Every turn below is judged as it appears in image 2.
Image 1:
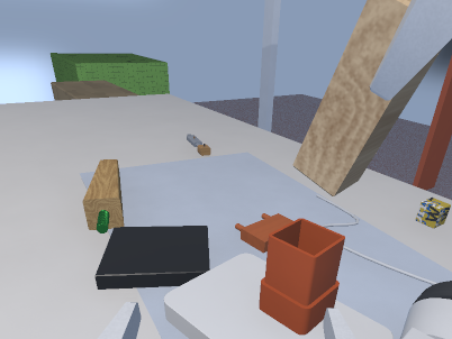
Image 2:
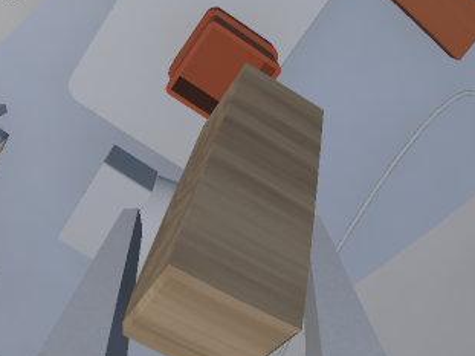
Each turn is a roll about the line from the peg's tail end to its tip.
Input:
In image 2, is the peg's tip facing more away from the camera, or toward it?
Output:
away
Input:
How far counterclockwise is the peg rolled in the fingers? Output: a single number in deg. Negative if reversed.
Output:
-28
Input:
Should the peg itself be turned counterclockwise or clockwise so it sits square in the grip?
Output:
counterclockwise
